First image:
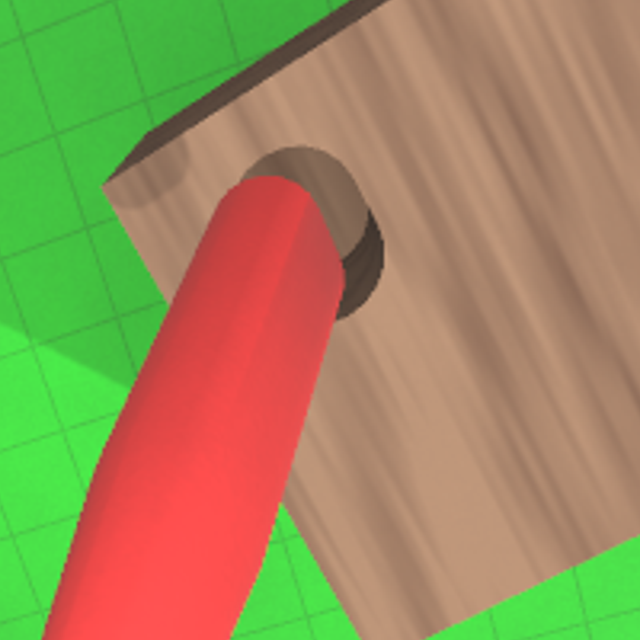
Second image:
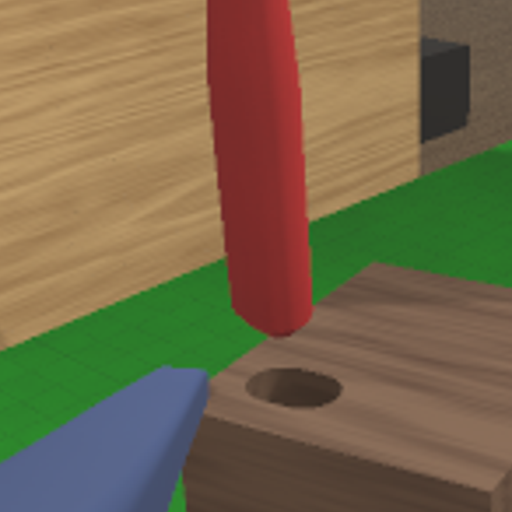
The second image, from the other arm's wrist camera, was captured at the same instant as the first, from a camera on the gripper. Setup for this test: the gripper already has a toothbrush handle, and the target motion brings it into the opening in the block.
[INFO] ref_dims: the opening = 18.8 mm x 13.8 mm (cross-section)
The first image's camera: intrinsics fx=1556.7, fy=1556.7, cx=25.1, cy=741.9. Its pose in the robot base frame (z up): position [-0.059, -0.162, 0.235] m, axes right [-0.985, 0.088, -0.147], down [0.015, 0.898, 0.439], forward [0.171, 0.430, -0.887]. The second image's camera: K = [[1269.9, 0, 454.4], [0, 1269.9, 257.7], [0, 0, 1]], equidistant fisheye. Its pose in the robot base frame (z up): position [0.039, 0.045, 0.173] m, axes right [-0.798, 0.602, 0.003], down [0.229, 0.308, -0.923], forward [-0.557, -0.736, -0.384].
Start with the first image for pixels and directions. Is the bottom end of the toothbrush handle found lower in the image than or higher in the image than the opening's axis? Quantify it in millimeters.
1.9 mm higher
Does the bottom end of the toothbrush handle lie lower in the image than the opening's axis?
No
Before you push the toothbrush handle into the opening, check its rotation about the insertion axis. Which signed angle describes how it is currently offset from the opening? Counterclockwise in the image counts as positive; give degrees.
-6°
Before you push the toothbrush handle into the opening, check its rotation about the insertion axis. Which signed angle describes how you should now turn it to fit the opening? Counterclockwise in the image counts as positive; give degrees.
+6°
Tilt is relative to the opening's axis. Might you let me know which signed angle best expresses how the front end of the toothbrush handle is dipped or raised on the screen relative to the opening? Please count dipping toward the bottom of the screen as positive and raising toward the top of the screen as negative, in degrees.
-15°
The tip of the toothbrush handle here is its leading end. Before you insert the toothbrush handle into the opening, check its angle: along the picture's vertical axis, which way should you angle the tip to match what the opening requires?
Down
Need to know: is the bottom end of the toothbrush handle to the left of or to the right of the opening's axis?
Left
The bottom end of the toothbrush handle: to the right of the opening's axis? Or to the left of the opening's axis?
Left
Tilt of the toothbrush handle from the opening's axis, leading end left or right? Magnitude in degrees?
8° right
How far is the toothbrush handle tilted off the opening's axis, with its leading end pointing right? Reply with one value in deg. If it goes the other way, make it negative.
8
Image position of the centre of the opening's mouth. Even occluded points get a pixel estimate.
[306, 237]
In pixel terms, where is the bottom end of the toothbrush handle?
[284, 237]
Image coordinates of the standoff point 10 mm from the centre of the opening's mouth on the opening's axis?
[307, 252]
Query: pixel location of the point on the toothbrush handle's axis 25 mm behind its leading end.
[239, 358]
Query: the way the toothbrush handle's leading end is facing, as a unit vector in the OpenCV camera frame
[0.27, -0.65, 0.71]
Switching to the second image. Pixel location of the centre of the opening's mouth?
[293, 387]
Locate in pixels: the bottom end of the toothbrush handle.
[273, 322]
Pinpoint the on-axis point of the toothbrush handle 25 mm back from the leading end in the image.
[263, 213]
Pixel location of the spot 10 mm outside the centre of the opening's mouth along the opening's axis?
[290, 338]
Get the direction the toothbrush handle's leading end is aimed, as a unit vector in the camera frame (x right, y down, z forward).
[-0.03, 0.77, 0.64]
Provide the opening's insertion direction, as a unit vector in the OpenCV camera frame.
[0.00, 0.92, 0.38]
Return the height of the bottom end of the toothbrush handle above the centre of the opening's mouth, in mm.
13.0
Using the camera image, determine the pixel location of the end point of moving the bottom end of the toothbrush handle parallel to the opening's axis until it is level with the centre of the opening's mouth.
[277, 386]
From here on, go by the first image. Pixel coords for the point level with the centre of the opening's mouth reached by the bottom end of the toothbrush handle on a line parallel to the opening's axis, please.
[284, 218]
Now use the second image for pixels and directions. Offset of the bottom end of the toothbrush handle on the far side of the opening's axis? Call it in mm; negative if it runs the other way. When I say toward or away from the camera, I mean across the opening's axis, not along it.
0.7
